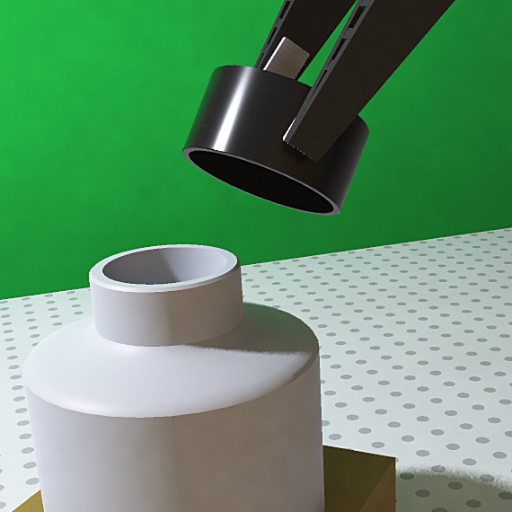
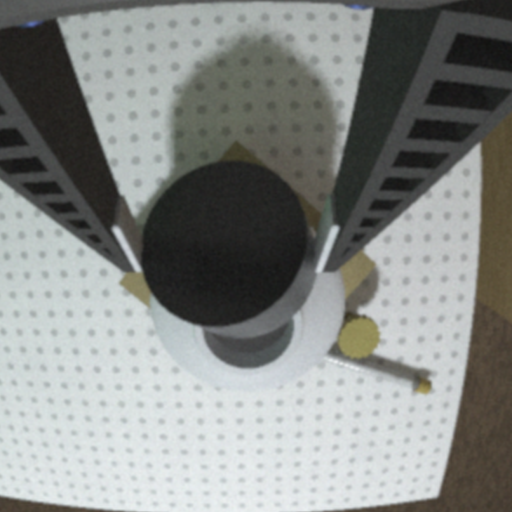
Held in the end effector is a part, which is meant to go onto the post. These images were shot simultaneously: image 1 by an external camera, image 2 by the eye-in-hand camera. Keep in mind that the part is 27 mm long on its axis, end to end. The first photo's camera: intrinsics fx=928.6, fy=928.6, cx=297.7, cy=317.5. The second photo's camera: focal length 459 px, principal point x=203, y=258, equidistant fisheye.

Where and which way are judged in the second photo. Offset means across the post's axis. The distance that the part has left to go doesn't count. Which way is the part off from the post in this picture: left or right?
left
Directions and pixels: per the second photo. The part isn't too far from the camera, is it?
No, it isn't.
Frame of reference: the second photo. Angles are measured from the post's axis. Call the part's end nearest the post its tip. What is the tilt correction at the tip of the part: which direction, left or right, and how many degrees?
Left, 15°
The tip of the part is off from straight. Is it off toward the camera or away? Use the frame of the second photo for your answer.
away
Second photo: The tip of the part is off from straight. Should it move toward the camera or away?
toward
